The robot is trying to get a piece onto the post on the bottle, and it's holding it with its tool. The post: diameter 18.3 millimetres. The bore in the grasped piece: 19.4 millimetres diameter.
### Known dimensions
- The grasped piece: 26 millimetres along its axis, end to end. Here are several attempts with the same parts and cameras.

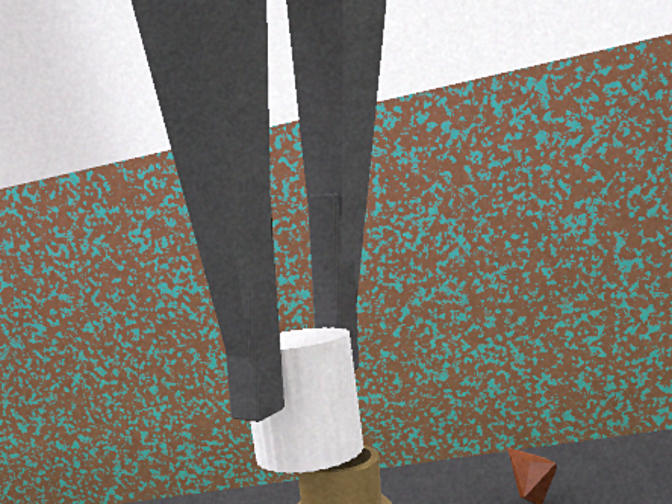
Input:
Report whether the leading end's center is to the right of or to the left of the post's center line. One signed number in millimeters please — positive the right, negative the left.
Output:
-6.0
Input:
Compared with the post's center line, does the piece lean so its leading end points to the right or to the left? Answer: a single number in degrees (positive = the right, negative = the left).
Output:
+3
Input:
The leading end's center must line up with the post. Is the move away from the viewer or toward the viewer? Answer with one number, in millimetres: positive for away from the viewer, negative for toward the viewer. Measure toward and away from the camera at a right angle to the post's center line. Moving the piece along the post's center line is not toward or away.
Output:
+1.2
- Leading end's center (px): [310, 452]
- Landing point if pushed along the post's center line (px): [311, 461]

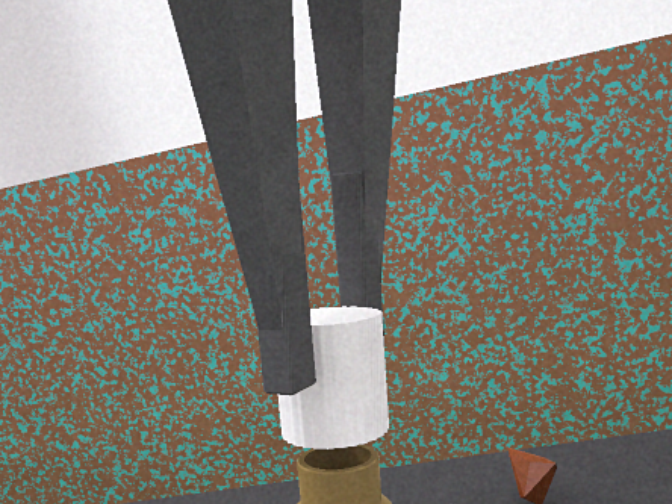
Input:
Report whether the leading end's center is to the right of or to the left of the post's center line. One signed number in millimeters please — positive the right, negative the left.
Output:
0.0
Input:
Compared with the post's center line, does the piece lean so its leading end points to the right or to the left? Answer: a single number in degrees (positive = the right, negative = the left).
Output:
0
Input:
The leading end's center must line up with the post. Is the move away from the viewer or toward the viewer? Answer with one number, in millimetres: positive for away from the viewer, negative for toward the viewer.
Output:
0.0
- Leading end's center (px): [335, 429]
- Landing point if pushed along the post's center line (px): [337, 456]

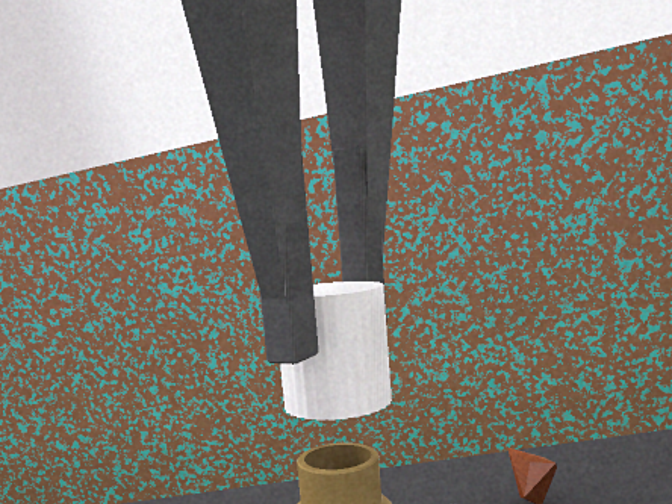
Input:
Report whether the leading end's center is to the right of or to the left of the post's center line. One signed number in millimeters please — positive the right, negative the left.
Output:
+1.1
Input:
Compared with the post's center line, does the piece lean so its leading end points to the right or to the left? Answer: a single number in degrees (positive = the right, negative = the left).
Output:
0
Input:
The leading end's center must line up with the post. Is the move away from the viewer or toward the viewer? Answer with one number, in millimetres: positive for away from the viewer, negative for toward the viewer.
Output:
-1.7
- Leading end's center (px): [338, 403]
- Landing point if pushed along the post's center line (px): [342, 453]

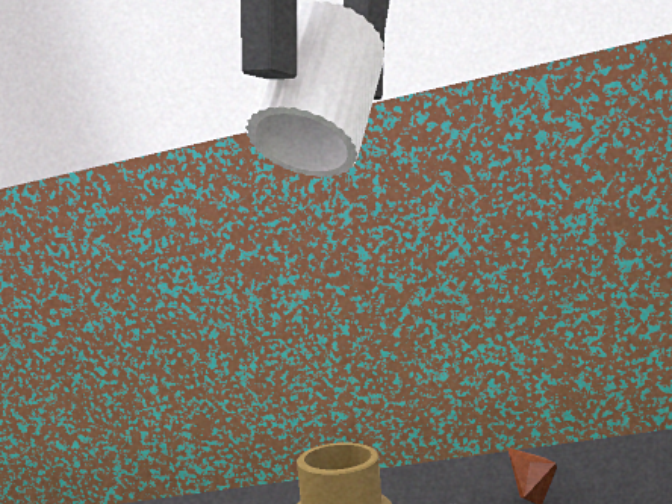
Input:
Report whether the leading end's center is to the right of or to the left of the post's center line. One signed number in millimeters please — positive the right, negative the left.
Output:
-2.2
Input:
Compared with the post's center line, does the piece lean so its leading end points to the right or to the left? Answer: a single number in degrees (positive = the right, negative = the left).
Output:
-19
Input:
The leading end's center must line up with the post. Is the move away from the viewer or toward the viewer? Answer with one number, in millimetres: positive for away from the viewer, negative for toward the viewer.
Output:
-1.2
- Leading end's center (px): [301, 144]
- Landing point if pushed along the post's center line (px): [327, 455]
